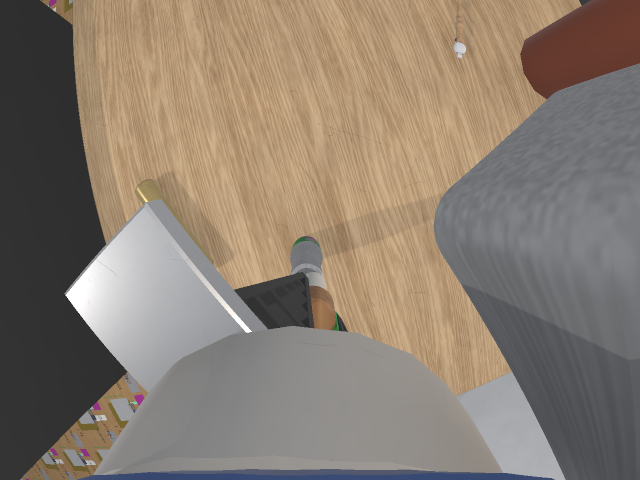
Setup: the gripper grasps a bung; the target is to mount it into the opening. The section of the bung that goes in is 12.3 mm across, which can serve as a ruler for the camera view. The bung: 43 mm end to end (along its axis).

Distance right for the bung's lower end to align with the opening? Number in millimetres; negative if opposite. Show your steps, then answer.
Tip at (313, 283), opening at (306, 280)
Gap along the axis ≈ 0.8 mm
Pushed straight in, it lands at (313, 283)
Its miss has a component of 6.4 px right
Scale that way ≈ 2.05 px/mm
Offset = 6.4 / 2.05 = 3.1 mm
Final answer: -3.1
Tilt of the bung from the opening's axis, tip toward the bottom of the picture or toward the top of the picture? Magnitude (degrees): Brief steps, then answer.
Tip at (313, 283)
30 mm back along its center line: (312, 306)
If it were straight, that would be at (314, 299)
The difference has a component of 7.2 px toward the bottom of the picture
At about 2.38 px/mm, that's 7.2 / 2.38 = 3.0 mm
Its back end leans asin(3.0 / 30) = 6° that way, so its tip points toward the top of the picture
Final answer: Up, 6°
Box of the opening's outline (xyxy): [293, 267, 319, 292]
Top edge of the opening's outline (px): (306, 267)
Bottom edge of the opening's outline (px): (306, 292)
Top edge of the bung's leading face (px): (313, 272)
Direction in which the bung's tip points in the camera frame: [-0.01, -0.19, 0.98]
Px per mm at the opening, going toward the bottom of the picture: 2.0
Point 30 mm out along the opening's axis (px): (306, 296)
